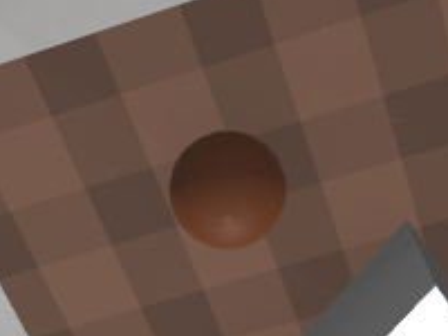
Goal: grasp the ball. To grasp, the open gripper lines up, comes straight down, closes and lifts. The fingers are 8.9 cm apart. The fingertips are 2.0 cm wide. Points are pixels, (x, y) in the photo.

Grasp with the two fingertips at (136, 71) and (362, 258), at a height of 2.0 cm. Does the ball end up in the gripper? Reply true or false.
true
